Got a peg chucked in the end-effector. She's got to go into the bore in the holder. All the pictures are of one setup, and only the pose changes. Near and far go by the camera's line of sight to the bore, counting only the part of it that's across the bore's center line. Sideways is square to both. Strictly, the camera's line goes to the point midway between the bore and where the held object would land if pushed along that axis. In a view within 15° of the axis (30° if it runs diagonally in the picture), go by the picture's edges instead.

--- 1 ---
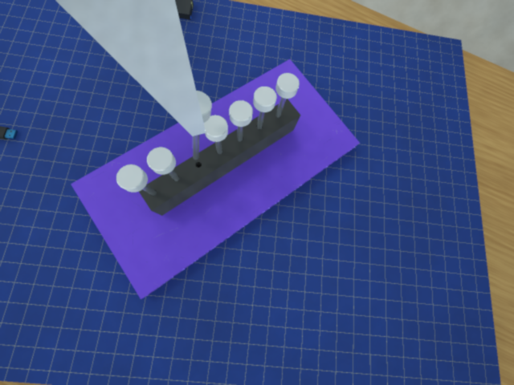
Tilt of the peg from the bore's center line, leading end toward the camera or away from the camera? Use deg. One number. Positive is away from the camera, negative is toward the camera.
0
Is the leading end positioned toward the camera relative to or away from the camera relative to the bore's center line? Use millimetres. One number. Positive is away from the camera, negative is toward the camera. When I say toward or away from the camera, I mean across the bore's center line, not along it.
1.7
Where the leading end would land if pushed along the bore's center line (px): (197, 162)

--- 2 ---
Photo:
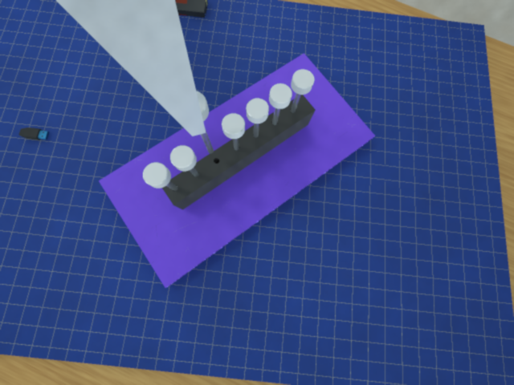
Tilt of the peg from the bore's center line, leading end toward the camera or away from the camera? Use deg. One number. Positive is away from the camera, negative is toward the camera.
0
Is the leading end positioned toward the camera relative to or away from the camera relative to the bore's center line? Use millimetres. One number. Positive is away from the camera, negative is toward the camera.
2.6
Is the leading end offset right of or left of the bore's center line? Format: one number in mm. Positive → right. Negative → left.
-1.2
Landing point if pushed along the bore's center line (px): (213, 158)

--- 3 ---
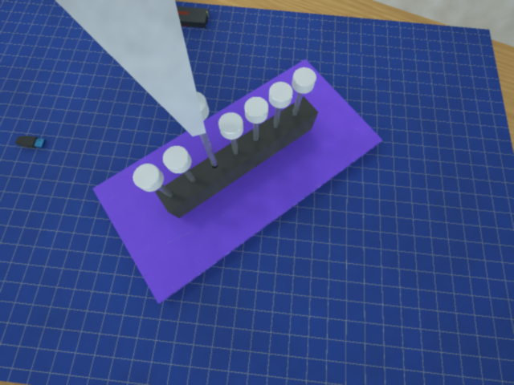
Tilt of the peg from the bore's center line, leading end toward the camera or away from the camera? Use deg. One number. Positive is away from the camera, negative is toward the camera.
-7
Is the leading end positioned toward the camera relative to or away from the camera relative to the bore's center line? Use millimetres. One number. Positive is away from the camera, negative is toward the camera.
-2.5
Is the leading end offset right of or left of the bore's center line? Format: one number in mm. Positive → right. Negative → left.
0.4
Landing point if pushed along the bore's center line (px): (216, 167)

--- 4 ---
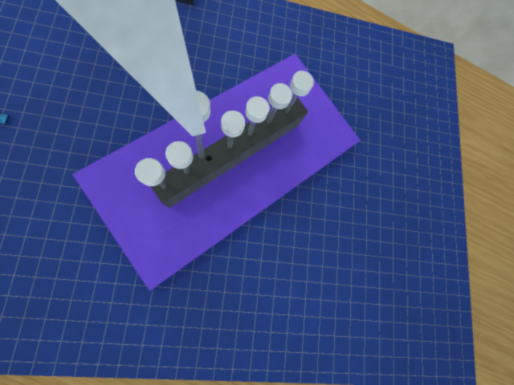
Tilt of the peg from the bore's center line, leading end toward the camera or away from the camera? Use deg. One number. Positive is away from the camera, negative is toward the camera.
-5
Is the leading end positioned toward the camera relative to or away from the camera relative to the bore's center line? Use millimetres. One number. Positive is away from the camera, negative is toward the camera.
-0.3
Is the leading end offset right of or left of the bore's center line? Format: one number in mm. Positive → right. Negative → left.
-5.1
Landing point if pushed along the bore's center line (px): (202, 159)

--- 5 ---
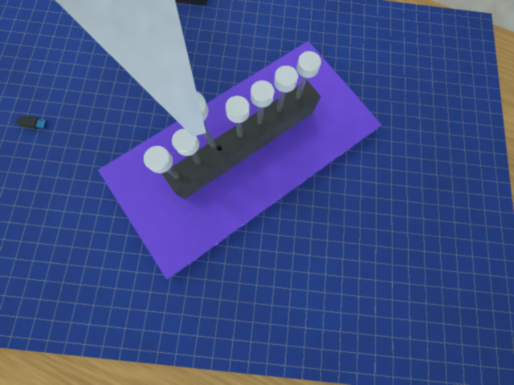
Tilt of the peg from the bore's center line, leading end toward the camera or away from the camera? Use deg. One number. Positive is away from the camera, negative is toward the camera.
4
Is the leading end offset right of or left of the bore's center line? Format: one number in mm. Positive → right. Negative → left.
-3.7
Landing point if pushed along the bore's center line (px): (214, 149)

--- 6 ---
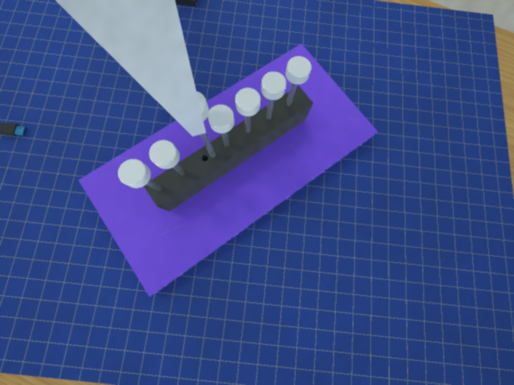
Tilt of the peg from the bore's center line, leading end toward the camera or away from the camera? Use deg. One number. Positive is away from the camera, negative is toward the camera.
-4
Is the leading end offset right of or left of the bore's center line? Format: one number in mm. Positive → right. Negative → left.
5.9
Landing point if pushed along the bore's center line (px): (212, 155)

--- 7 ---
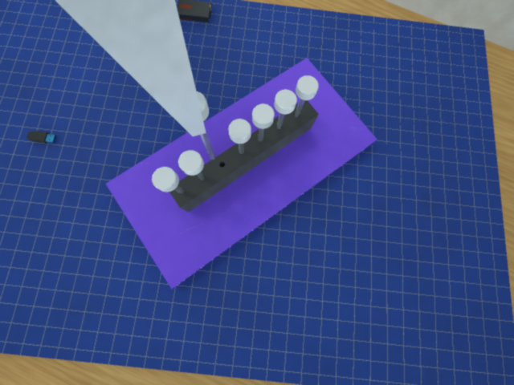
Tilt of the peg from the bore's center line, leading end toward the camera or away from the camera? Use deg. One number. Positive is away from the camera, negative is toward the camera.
-5
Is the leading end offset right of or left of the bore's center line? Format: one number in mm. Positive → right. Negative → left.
-4.6
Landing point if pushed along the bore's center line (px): (216, 165)

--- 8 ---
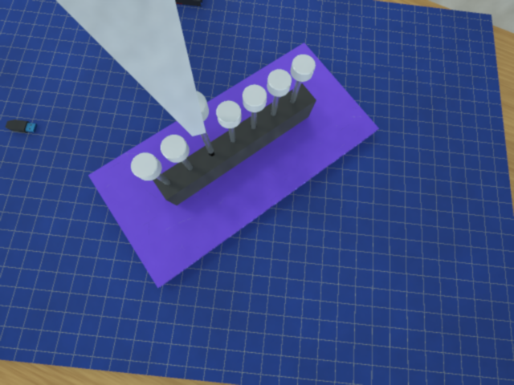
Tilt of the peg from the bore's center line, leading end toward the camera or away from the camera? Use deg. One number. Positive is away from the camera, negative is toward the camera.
0
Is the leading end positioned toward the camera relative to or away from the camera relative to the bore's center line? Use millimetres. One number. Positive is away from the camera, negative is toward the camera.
0.0
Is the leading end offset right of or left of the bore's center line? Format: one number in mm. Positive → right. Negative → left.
0.0
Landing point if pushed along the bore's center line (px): (211, 153)
